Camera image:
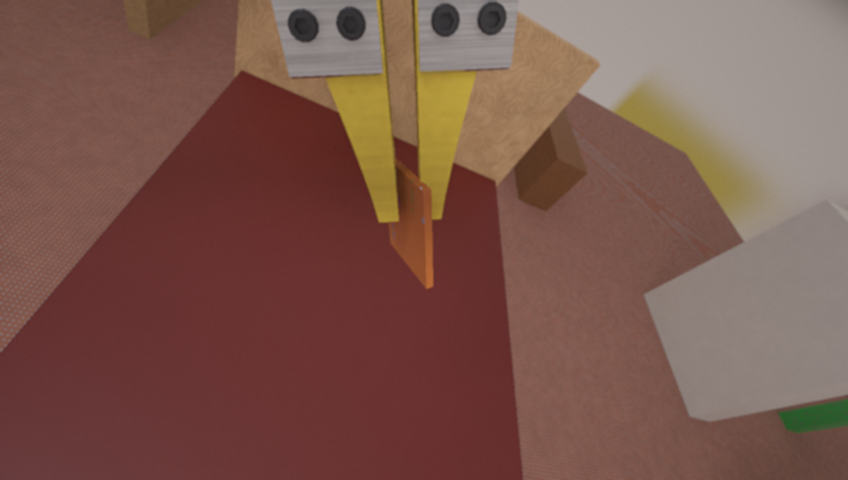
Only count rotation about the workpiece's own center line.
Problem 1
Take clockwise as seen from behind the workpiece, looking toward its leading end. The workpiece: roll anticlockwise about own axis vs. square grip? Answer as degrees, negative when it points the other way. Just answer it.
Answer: 26
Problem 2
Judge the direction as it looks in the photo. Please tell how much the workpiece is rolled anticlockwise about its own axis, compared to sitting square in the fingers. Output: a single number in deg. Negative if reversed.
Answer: 26
